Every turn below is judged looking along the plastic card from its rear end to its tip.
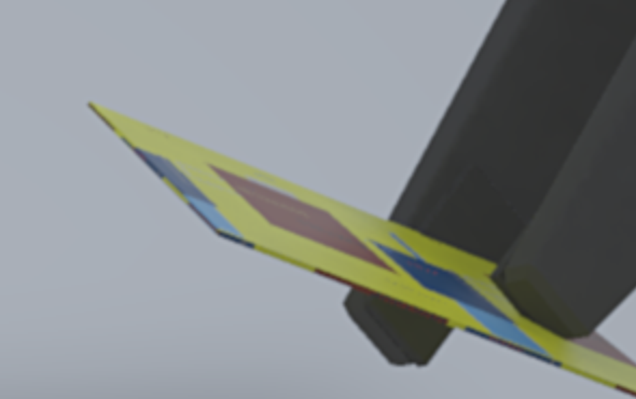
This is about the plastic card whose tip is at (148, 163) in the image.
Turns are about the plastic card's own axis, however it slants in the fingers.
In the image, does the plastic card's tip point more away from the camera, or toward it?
Toward
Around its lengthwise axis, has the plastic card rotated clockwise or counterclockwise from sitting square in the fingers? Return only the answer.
Counterclockwise
